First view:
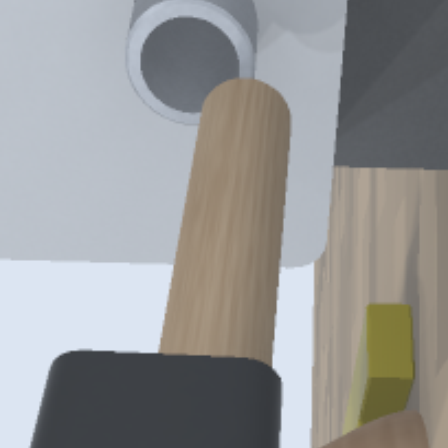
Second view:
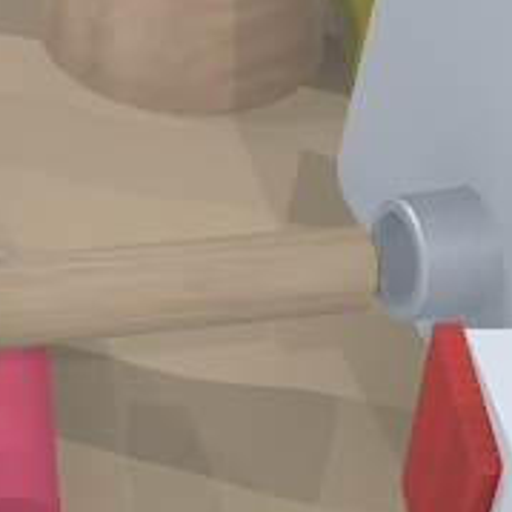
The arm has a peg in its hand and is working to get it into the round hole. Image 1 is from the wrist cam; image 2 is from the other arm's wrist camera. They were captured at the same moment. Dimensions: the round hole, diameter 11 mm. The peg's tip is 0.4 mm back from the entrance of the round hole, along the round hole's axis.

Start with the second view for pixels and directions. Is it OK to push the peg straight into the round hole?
No. Swing the peg's tail end 2 deg toward the bottom of the picture, pivoting on its tip. Move the peg 8 mm toward the viewer. Then push it straight in.

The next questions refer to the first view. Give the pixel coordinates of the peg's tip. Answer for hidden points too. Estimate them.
(246, 118)

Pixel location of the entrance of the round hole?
(190, 66)

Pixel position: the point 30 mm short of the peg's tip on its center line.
(223, 299)

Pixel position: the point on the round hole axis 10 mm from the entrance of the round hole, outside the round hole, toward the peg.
(183, 118)

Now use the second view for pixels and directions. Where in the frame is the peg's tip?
(363, 267)

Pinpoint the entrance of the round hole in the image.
(395, 260)

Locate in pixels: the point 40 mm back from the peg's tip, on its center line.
(39, 299)

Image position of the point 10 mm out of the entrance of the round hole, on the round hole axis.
(313, 271)

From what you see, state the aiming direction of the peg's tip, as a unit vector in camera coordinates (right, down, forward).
[0.96, -0.12, 0.23]

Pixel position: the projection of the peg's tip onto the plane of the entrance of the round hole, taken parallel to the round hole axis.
(365, 267)

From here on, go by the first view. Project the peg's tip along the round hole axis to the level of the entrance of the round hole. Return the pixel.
(246, 116)
